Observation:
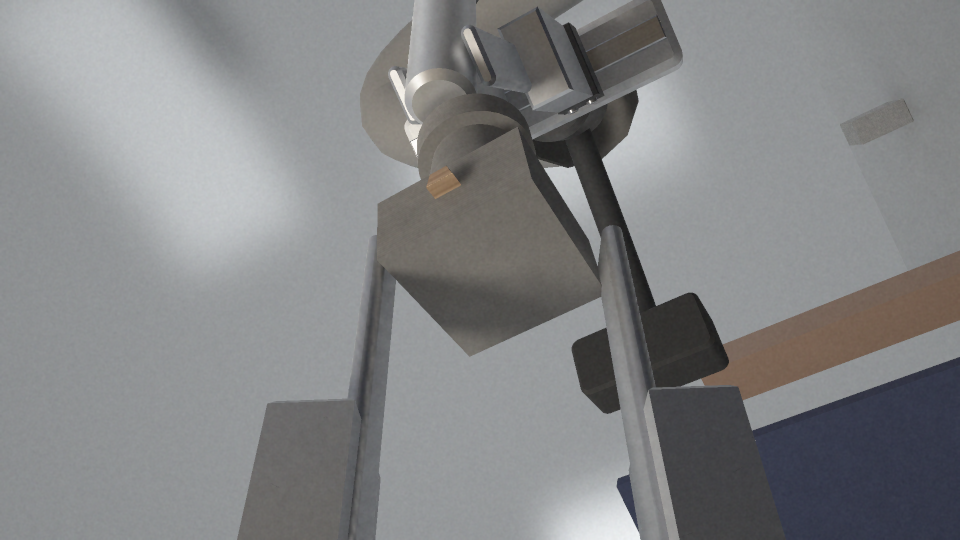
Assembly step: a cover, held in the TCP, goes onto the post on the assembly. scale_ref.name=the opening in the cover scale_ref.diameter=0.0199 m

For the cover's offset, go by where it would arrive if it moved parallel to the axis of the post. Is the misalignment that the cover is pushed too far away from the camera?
Yes
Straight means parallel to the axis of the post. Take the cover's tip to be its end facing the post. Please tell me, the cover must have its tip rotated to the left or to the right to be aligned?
To the right.
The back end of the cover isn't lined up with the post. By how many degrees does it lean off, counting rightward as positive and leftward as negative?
+5°
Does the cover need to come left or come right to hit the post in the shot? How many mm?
Left, 9 mm
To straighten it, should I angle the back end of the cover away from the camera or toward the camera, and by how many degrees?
Away from the camera, 6 degrees
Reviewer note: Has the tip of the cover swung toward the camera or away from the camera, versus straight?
The tip has swung 6° away from the camera.
